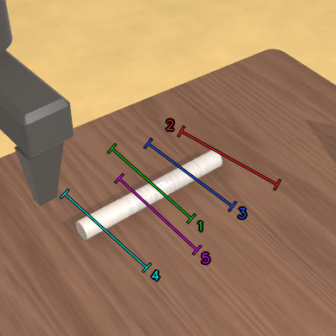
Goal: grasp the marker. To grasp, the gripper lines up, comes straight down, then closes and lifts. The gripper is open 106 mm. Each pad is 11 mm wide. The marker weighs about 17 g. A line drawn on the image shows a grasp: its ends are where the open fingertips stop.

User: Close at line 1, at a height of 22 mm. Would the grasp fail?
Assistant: Yes.
